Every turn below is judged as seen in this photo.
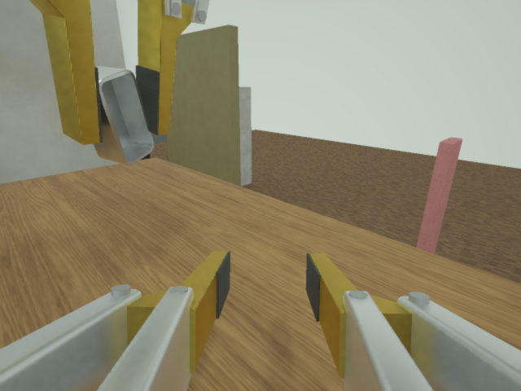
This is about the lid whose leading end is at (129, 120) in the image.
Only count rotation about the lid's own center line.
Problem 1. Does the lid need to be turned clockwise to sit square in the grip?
yes
